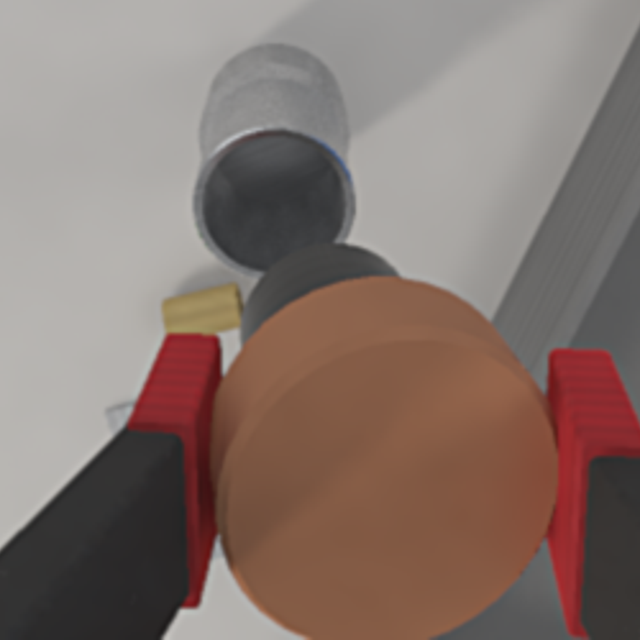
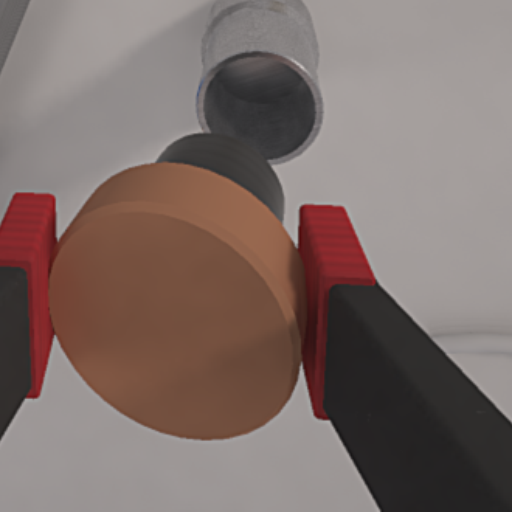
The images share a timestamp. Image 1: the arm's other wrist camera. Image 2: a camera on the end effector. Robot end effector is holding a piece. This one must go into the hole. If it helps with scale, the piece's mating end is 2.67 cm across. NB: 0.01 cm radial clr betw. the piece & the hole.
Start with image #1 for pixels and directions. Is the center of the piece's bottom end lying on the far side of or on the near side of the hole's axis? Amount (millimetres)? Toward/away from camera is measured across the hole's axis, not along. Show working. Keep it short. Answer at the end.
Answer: Image #1: leading end at (327, 326), hole at (274, 205)
Image #2: leading end at (216, 195), hole at (258, 109)
Let g be the gap along the axis, d the offset away from image #1's camera, and s the offset to the right in image #1
s ≈ 7.6 mm
In image #1 it looks 16.7 mm out along the axis: 0.38 g + 0.92 d - 0.05 s = 16.7
In image #2 it looks 16.1 mm out along the axis: 0.41 g - 0.91 d + 0.01 s = 16.1
Solving: g = 41.9 mm, d = 1.3 mm
So: 1.3 mm to the far side
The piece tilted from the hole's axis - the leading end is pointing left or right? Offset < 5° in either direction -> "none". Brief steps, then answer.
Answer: Leading end at (327, 326)
30 mm back along its center line: (383, 464)
If it were straight, that would be at (343, 470)
The difference has a component of 41.0 px right
At about 9.18 px/mm, that's 41.0 / 9.18 = 4.5 mm
Its back end leans asin(4.5 / 30) = 9° that way, so its leading end points left
So: left
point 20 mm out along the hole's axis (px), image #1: (273, 253)
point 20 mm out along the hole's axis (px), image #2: (258, 147)
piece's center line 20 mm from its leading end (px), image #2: (189, 260)
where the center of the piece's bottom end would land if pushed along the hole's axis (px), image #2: (226, 103)
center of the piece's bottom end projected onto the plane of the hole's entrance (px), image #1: (315, 209)
